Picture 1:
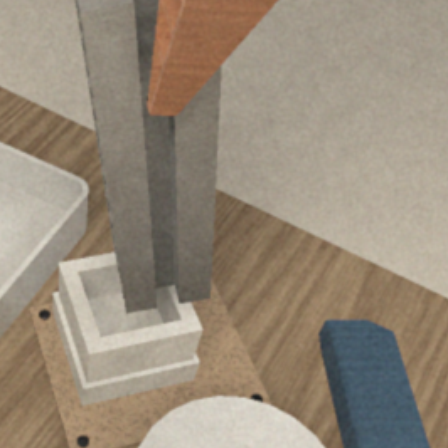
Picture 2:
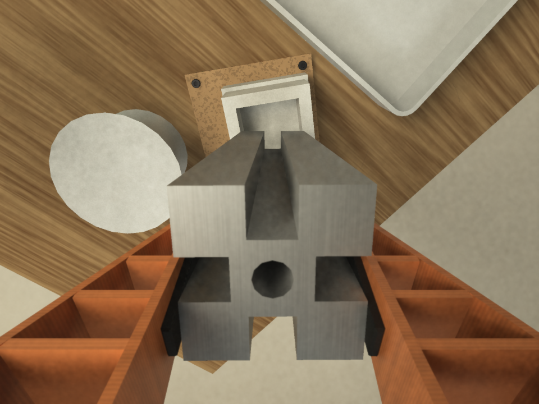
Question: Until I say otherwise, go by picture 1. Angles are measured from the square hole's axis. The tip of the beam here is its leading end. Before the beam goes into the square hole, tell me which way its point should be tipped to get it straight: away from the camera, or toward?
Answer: Toward
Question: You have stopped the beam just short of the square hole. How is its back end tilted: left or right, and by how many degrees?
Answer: Left, 9.0°
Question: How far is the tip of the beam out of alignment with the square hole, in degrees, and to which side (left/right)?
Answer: 9.0 degrees, right
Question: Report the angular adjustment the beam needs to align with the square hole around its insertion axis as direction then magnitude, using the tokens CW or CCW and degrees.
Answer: CCW 8.6
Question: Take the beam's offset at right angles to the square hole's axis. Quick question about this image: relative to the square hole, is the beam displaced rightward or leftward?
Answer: It's displaced rightward.
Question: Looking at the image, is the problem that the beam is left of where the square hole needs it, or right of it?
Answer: It's right of it.
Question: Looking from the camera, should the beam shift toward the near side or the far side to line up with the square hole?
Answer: Near side
